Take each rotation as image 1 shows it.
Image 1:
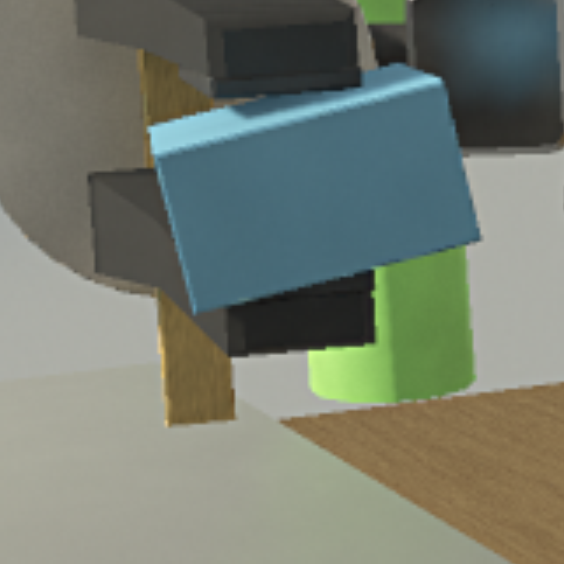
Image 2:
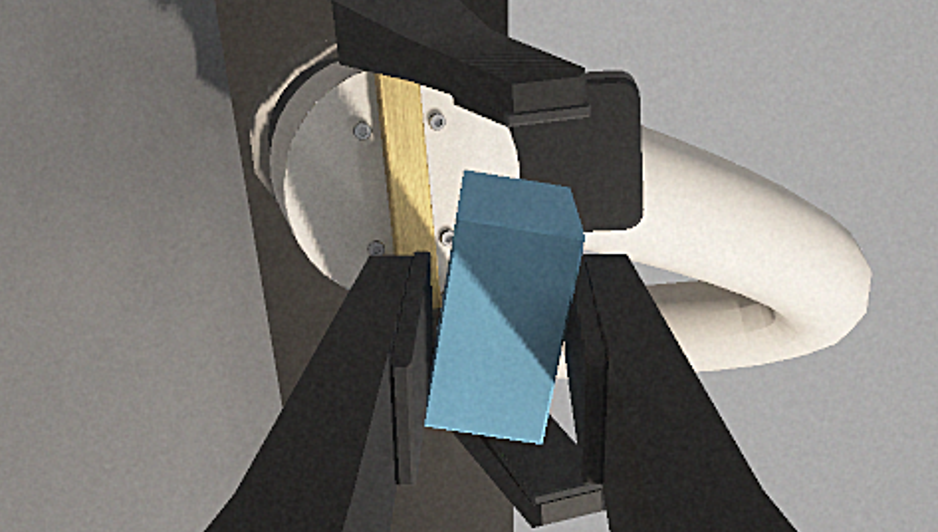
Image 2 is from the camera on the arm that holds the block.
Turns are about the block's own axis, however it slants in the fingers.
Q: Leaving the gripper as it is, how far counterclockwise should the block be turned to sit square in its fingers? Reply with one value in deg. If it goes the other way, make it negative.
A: -10
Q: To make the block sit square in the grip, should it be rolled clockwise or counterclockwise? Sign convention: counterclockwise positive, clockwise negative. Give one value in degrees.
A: -10
